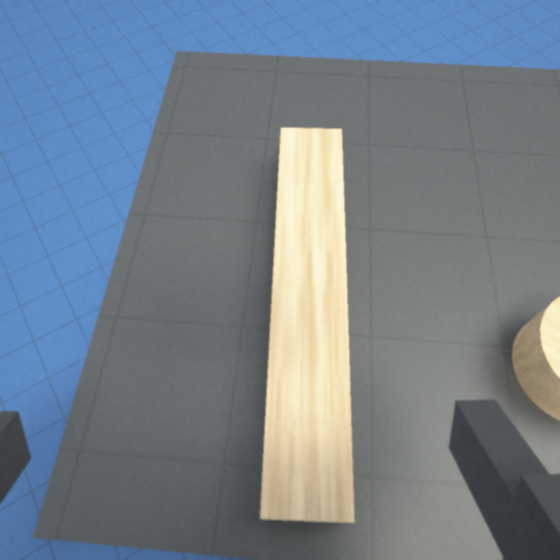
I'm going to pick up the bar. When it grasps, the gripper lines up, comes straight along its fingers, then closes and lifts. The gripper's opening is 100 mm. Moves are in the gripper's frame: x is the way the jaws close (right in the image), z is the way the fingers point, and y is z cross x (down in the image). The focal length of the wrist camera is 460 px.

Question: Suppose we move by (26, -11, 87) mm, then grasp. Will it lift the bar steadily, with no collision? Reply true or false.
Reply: true
